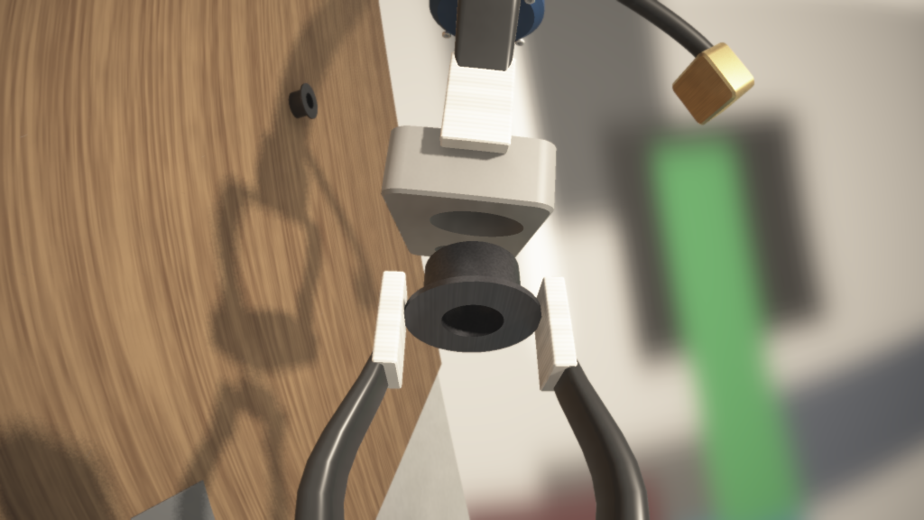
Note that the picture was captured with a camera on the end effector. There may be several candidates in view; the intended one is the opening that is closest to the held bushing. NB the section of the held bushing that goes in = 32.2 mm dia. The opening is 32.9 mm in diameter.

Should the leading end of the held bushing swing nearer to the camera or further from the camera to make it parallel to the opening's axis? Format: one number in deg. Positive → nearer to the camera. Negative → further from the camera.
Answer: 29
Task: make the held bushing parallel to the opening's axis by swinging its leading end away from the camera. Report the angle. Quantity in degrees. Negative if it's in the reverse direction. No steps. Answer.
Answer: -29
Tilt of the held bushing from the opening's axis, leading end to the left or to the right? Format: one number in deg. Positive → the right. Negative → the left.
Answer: -5
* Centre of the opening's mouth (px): (476,225)
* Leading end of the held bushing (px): (472,272)
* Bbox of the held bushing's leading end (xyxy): [425, 241, 519, 298]
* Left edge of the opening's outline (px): (429,221)
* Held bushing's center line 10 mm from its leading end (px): (472,296)
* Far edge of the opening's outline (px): (475,235)
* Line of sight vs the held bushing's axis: 53°
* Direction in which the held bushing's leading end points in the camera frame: [0.00, -0.78, 0.63]
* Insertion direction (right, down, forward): [0.10, -0.98, 0.17]
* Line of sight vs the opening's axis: 75°
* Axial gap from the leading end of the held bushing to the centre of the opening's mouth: 17 mm
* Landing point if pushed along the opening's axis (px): (476,225)
